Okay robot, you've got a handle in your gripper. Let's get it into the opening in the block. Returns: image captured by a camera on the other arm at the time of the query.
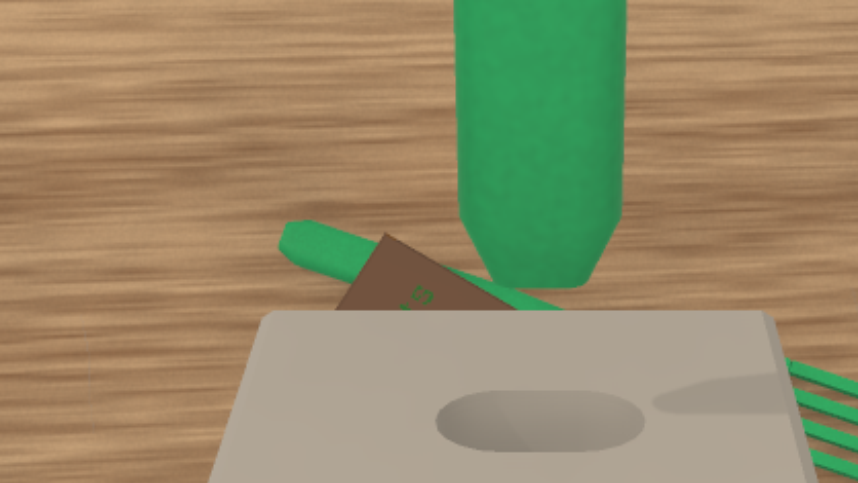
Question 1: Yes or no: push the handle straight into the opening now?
Yes. It's lined up and straight, so slide it straight in.
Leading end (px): x=540, y=278
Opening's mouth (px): x=540, y=420
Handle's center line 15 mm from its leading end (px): x=540, y=21
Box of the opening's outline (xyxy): [436, 390, 644, 452]
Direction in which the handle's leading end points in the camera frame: [0.00, 0.86, 0.51]
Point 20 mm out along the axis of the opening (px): x=540, y=98
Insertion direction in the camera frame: [0.00, 0.86, 0.51]
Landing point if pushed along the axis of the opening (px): x=540, y=420
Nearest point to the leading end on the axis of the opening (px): x=540, y=278
